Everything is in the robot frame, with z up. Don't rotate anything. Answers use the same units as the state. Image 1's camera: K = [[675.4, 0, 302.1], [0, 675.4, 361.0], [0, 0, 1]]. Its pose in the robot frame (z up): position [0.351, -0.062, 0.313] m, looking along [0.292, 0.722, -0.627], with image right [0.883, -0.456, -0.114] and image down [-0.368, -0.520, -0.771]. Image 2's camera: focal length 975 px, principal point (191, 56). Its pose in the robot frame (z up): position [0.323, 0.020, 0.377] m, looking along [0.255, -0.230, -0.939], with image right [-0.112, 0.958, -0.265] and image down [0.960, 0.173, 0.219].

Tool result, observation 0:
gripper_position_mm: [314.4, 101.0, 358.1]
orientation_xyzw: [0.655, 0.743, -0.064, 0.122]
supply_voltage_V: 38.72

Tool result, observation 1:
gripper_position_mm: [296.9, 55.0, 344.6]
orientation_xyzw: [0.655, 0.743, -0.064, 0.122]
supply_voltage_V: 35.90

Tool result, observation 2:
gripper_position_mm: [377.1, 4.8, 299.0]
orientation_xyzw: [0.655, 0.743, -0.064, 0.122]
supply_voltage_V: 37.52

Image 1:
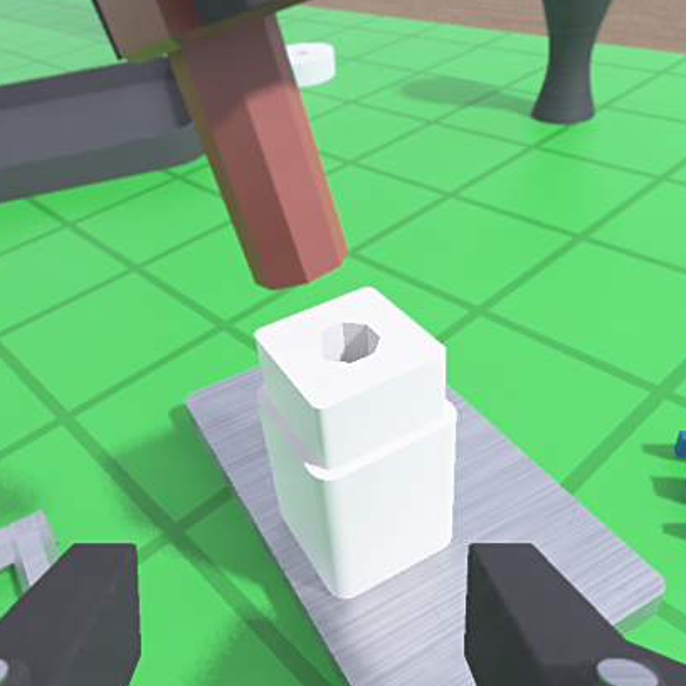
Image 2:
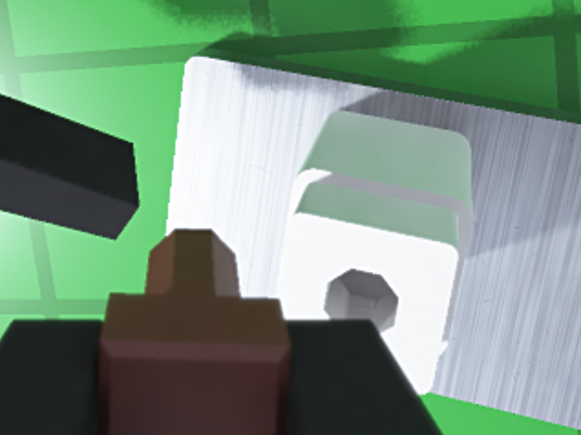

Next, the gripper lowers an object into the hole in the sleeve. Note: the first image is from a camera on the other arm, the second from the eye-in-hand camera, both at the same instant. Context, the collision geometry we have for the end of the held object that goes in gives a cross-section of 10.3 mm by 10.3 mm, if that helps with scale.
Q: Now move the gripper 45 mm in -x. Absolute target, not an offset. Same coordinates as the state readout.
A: [332.1, 4.8, 299.0]
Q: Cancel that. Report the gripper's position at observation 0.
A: [314.4, 101.0, 358.1]
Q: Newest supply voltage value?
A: 37.52 V
